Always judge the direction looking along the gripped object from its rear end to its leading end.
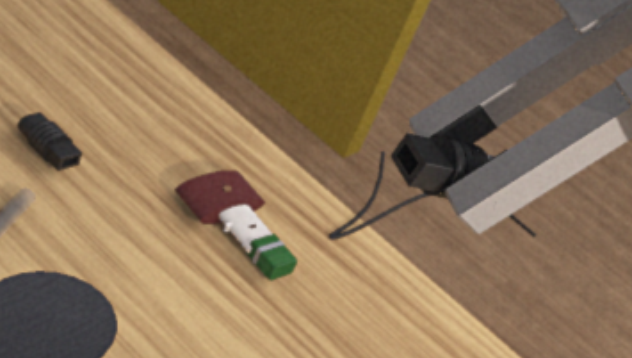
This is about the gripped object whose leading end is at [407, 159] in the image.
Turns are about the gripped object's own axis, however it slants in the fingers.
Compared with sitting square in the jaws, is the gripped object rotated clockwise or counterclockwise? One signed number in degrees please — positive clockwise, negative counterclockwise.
6
